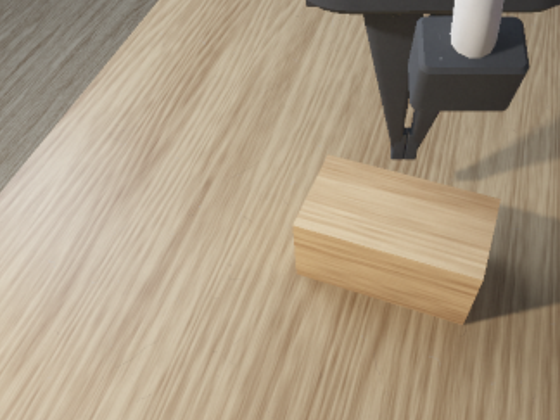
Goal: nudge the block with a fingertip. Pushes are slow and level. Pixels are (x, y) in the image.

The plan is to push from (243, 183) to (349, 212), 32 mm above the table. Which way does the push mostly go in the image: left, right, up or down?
right

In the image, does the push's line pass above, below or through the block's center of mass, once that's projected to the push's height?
Through it

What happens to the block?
It slides along with almost no turn.
